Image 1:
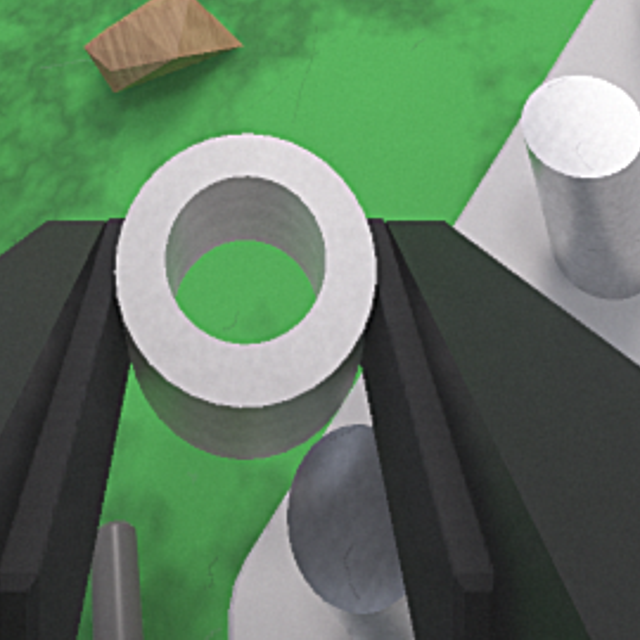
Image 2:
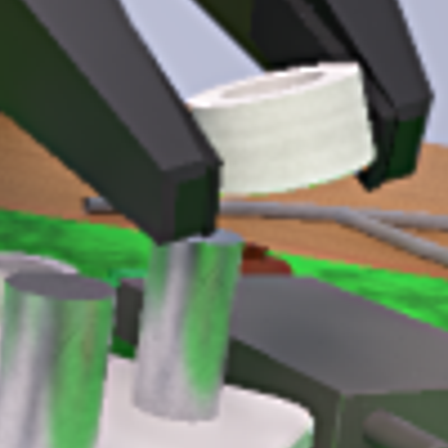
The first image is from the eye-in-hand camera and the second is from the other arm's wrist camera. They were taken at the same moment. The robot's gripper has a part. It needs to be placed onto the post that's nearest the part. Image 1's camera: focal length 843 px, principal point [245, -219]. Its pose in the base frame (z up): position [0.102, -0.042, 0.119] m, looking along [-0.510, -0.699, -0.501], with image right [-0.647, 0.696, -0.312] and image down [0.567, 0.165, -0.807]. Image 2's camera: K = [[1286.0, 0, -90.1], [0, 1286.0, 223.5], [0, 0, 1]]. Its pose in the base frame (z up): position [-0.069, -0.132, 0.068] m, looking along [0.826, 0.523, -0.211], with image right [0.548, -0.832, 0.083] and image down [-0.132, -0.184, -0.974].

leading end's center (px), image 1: [245, 315]
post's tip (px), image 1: [358, 512]
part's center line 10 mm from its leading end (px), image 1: [245, 261]
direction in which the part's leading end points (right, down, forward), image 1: [0.00, 0.81, 0.59]
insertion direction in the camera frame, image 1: [0.31, 0.81, 0.50]
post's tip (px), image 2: [198, 233]
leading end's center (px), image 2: [289, 172]
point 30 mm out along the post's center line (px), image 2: [228, 8]
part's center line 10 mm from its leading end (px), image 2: [274, 95]
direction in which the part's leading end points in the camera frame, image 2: [0.24, 0.95, 0.18]
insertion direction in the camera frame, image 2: [-0.08, 0.97, 0.21]
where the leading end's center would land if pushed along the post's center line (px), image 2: [277, 255]
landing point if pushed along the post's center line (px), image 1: [281, 371]
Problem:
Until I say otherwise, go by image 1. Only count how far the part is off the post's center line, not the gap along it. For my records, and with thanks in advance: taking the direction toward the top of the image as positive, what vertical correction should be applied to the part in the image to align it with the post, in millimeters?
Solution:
-11.1 mm
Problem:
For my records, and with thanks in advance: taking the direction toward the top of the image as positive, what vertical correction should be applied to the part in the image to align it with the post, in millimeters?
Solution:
-11.1 mm
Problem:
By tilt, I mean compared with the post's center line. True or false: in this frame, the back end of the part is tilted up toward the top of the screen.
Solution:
False
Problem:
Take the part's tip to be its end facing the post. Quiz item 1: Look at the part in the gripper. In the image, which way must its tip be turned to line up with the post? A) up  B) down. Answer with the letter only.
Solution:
B
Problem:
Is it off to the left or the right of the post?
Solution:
left
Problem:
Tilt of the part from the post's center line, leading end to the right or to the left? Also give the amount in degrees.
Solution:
left, 18.1 degrees
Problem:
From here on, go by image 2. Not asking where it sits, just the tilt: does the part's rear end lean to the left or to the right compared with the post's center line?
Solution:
left
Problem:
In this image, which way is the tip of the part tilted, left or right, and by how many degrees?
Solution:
Right, 18.2 degrees
